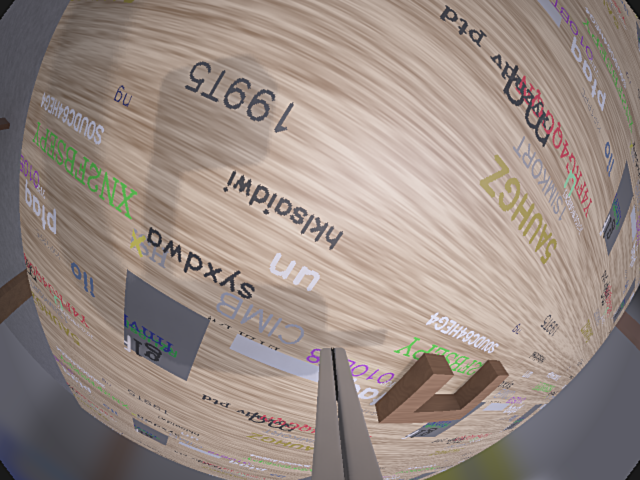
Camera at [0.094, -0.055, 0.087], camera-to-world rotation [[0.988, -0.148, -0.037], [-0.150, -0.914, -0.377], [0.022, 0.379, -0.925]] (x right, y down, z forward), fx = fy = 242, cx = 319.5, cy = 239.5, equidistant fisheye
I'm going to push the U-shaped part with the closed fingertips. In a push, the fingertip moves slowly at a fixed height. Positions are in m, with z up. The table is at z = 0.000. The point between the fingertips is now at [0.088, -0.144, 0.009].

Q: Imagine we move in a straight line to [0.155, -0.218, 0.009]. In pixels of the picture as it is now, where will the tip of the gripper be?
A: [437, 396]

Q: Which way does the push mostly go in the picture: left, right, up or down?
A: right

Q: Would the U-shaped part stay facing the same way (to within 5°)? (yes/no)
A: yes
